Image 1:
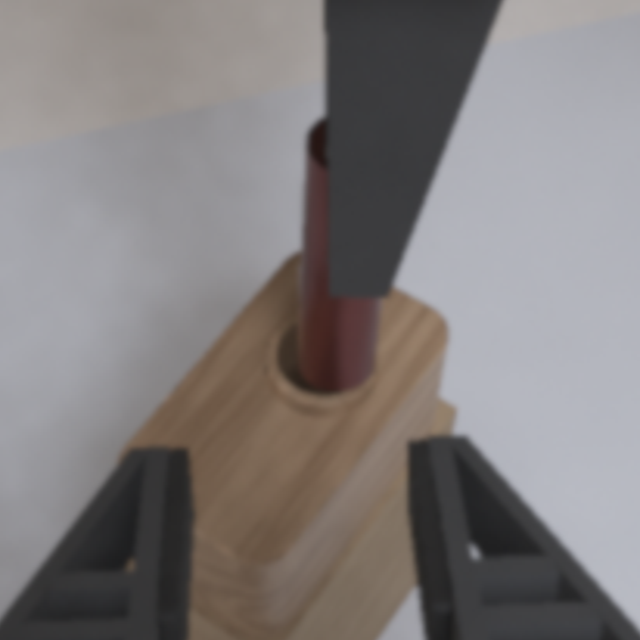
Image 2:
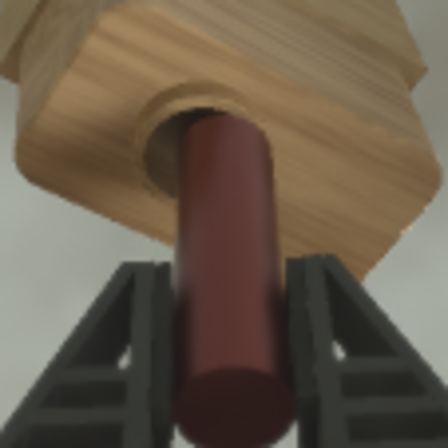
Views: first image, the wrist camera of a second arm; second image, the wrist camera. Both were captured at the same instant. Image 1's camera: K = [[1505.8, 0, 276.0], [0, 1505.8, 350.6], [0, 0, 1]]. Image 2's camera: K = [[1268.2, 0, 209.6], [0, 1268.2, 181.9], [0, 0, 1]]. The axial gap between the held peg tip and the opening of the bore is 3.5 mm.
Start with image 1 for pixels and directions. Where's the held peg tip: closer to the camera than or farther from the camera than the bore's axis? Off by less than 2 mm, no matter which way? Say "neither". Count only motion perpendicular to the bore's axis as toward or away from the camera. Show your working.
Image 1: tip at (336, 360), bore at (323, 355)
Image 2: tip at (224, 155), bore at (200, 156)
Let g be the gap along the axis, d the offset away from image 1's camera, and s the offset to the right in image 1
s ≈ 2.3 mm
In image 1 it looks -0.7 mm out along the axis: 0.55 g + 0.84 d - 0.01 s = -0.7
In image 2 it looks 3.4 mm across the axis (right is positive): -0.99 d + 0.14 s = 3.4
Solving: g = 3.5 mm, d = -3.1 mm
Final answer: closer

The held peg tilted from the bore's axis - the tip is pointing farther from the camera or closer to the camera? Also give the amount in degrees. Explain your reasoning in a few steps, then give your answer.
Tip at (336, 360)
10 mm back along its center line: (339, 323)
If it were straight, that would be at (338, 327)
The difference has a component of 3.9 px farther from the camera
At about 5.03 px/mm, that's 3.9 / 5.03 = 0.8 mm
Its rear end leans asin(0.8 / 10) = 5° that way, so its tip points closer to the camera
Final answer: closer, 5 degrees
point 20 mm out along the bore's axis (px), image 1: (326, 288)
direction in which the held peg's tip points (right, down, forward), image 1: [-0.01, 0.61, 0.79]
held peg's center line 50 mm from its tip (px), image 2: (234, 404)
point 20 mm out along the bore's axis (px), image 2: (212, 239)
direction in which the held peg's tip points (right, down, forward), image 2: [-0.01, -0.56, 0.83]
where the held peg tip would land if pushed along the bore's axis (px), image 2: (222, 142)
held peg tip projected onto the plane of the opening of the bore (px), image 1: (335, 371)

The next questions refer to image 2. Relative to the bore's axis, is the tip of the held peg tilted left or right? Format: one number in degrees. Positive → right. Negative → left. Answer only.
+4

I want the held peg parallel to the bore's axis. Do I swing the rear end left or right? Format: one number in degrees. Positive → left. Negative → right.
-4

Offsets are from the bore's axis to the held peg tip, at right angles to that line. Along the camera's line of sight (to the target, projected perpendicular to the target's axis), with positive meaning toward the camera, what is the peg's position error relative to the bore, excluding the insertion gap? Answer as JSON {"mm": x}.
{"mm": 1.8}
